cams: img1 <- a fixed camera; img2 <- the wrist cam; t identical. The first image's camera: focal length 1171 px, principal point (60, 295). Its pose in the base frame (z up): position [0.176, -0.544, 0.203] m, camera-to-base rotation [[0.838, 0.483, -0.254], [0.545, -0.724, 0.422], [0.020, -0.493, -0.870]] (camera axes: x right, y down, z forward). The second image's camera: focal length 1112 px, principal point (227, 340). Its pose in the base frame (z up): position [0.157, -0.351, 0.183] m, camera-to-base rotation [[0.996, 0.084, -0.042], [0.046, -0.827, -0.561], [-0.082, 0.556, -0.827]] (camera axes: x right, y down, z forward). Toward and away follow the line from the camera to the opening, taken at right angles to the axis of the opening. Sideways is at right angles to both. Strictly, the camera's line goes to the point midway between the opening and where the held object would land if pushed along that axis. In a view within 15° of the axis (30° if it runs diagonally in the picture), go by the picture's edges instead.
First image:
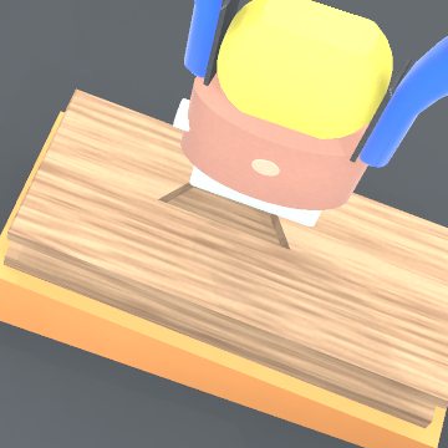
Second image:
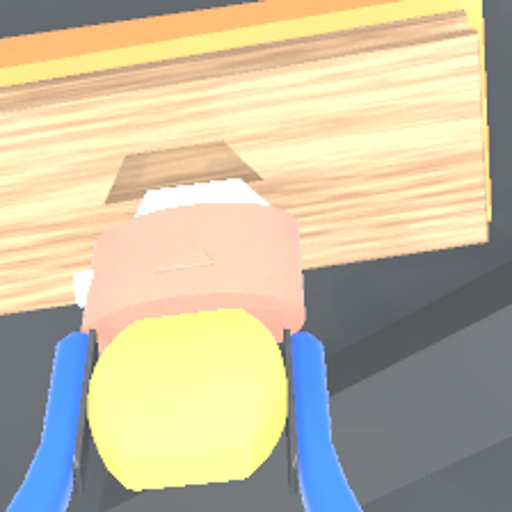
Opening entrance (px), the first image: (229, 208)
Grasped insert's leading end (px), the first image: (255, 191)
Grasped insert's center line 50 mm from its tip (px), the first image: (317, 32)
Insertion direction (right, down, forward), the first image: [-0.10, 0.46, 0.88]
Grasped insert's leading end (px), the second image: (197, 200)
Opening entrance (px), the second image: (178, 170)
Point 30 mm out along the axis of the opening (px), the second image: (171, 265)
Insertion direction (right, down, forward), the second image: [-0.01, -0.55, 0.84]
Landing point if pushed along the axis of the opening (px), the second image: (198, 174)
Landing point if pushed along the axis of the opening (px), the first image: (242, 219)
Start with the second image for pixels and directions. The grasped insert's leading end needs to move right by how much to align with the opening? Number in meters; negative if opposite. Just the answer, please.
-0.0031
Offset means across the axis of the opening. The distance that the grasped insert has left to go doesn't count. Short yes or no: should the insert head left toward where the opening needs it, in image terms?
Yes
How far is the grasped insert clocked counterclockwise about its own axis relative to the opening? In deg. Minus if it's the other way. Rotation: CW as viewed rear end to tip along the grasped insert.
0.1
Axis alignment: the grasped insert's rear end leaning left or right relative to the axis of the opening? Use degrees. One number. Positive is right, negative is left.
-0.3
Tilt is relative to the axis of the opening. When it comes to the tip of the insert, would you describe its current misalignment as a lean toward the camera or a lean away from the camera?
Toward
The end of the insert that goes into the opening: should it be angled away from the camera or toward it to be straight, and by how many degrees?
Away from the camera, 9.3°
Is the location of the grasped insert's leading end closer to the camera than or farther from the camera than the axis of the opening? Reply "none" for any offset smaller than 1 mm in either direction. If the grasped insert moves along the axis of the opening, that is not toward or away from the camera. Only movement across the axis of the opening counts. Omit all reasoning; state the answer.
none
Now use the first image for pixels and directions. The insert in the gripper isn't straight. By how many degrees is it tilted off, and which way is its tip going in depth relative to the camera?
9.1°, tip away from the camera
